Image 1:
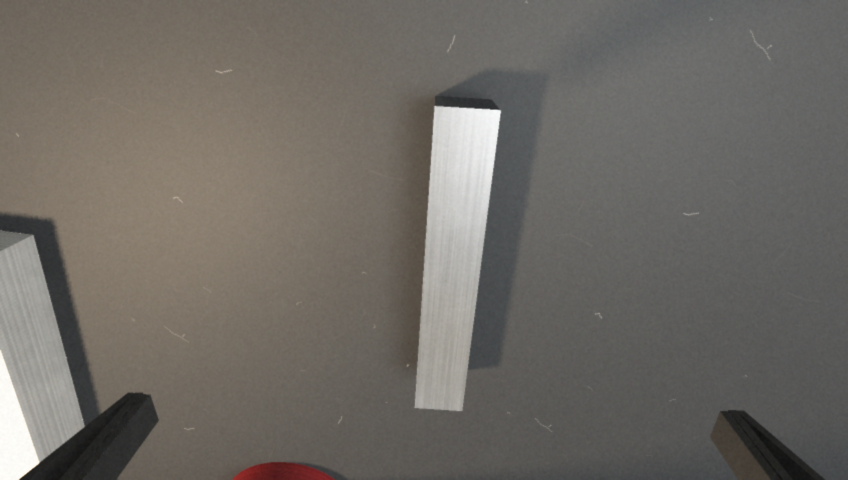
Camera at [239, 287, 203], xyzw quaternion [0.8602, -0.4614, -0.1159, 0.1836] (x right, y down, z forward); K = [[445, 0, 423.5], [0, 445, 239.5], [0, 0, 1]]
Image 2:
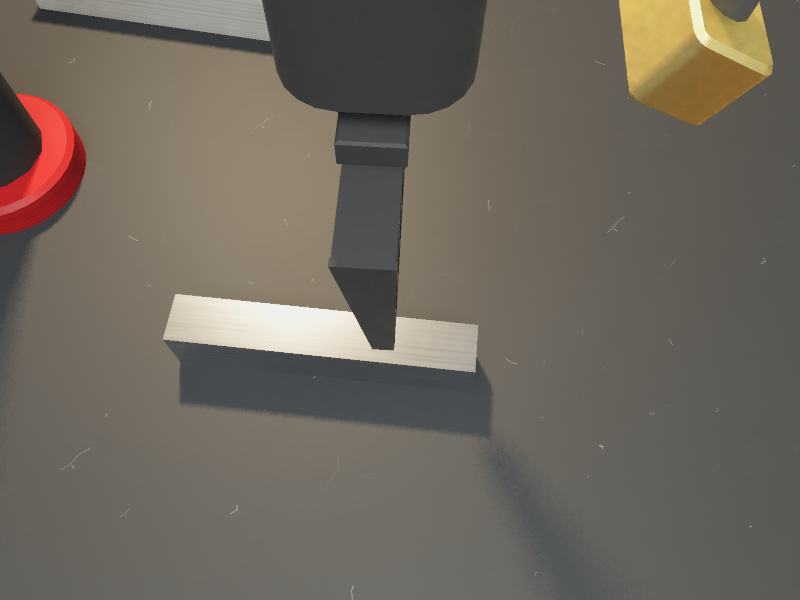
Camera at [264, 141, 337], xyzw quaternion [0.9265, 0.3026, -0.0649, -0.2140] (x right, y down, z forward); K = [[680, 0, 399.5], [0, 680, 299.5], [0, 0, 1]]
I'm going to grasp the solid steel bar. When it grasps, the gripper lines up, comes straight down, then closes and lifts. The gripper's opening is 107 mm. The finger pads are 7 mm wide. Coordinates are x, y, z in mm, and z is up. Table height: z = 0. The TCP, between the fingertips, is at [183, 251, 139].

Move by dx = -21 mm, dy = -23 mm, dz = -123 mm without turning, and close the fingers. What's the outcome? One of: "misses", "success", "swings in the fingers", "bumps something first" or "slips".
success

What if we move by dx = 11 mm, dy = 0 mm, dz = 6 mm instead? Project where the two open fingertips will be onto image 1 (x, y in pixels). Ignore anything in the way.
[158, 391] and [783, 409]

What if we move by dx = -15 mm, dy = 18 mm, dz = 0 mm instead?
[41, 413] and [584, 430]

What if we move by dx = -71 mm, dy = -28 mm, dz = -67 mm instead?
[260, 417] and [527, 425]

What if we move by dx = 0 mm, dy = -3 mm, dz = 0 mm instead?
[173, 411] and [724, 428]

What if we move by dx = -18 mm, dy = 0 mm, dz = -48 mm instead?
[226, 324] and [577, 333]

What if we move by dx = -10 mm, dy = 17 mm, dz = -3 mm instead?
[68, 388] and [602, 403]
